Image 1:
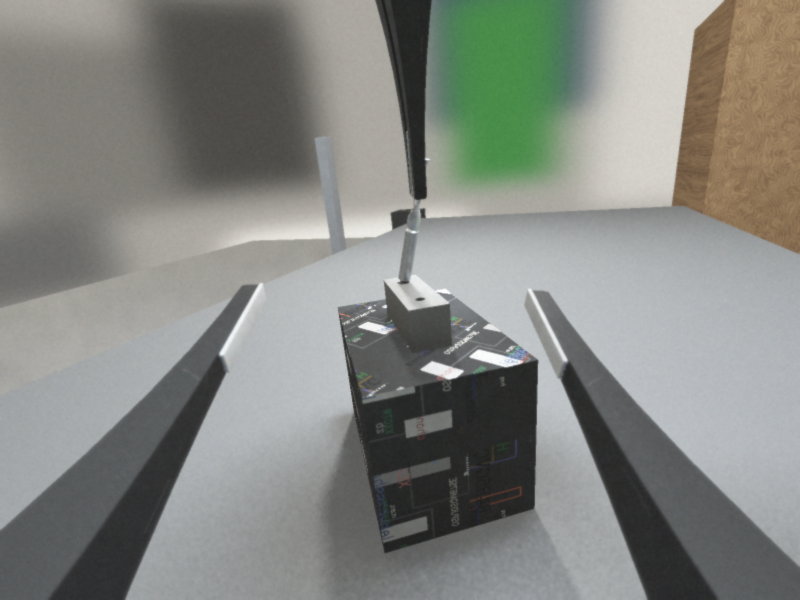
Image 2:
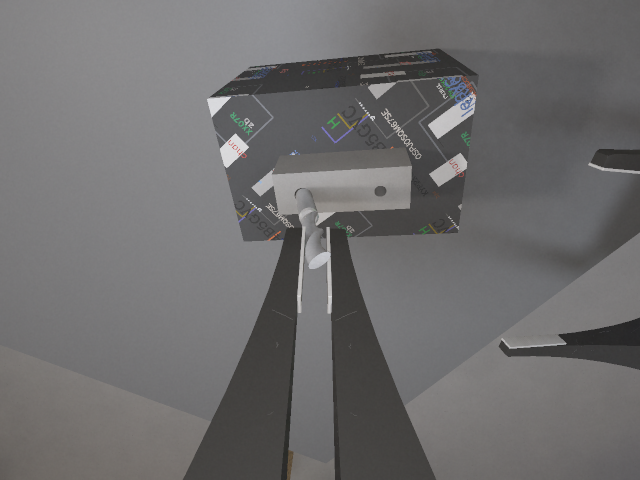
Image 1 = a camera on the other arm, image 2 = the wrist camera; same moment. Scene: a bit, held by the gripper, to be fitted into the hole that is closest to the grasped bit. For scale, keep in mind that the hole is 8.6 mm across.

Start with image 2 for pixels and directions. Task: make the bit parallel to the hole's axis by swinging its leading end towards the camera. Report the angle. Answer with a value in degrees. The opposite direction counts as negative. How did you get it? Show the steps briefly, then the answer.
Leading end at (303, 196)
50 mm back along its center line: (312, 231)
If it were straight, that would be at (289, 255)
The difference has a component of 26.1 px closer to the camera
At about 2.13 px/mm, that's 26.1 / 2.13 = 12.3 mm
Its back end leans asin(12.3 / 50) = 14° that way, so its leading end points farther from the camera
So: 14

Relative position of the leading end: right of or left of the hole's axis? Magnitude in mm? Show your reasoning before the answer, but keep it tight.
Leading end at (303, 196), hole at (303, 195)
Gap along the axis ≈ 1.8 mm
Pushed straight in, it lands at (304, 194)
Its miss has a component of 0.9 px right
Scale that way ≈ 1.98 px/mm
Offset = 0.9 / 1.98 = 0.5 mm
So: 0.5 mm right

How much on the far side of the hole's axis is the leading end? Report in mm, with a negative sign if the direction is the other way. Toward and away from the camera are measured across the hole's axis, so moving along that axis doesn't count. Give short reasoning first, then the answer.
Image 2: leading end at (303, 196), hole at (303, 195)
Image 1: leading end at (404, 279), hole at (403, 282)
Let g be the gap along the axis, d the offset away from image 2's camera, and s the offset to the right in image 2
s ≈ 0.5 mm
In image 2 it looks 0.2 mm out along the axis: 0.47 g + 0.88 d = 0.2
In image 1 it looks 1.6 mm out along the axis: 0.96 g + 0.03 d - 0.27 s = 1.6
Solving: g = 1.8 mm, d = -0.8 mm
So: -0.8

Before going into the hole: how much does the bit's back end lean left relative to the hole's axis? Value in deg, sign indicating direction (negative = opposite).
-7
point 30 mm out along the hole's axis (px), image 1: (399, 237)
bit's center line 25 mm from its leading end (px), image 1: (410, 243)
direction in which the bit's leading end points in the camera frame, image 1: [-0.14, 0.88, 0.45]
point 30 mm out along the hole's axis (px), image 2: (295, 227)
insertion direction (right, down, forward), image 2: [0.07, -0.56, 0.82]
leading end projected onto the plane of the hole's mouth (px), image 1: (404, 282)
